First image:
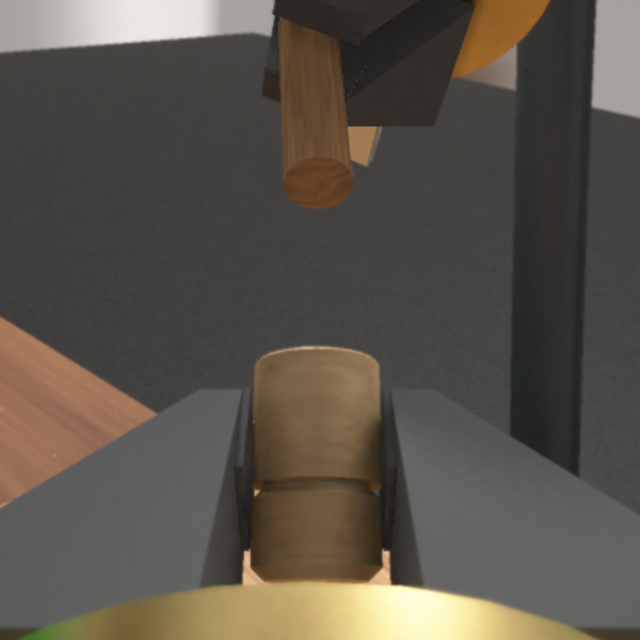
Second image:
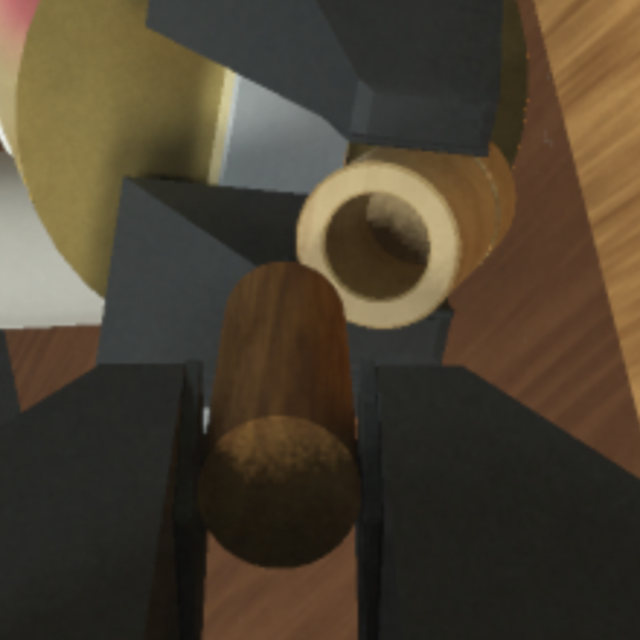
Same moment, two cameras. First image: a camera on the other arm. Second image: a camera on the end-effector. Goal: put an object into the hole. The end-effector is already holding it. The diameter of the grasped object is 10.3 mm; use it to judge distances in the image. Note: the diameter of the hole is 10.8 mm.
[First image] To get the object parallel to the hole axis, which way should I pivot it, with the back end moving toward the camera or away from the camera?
toward
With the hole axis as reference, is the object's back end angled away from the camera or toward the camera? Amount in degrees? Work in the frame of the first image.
away, 18°
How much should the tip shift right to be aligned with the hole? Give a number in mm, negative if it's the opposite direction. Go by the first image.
-0.1
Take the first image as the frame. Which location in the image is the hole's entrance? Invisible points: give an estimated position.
[317, 365]
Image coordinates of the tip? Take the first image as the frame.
[318, 183]
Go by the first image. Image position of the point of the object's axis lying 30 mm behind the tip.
[309, 59]
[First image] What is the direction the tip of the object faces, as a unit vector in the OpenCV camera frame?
[0.05, 0.81, -0.59]
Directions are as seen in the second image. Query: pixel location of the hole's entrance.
[376, 246]
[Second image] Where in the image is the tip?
[284, 320]
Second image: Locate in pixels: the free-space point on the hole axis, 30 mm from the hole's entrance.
[277, 325]
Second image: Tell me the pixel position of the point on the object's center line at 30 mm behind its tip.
[281, 442]
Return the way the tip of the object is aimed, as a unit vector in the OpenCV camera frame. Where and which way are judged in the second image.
[0.01, -0.28, 0.96]
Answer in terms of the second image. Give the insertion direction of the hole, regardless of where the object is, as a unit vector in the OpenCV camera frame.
[0.33, -0.26, 0.91]
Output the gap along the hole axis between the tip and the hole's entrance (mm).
27.9 mm
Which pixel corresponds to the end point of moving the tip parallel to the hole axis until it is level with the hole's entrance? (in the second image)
[375, 248]
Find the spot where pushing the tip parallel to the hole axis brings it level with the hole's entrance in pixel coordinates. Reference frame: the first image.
[317, 365]
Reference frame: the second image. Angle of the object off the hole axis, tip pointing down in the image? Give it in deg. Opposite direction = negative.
0
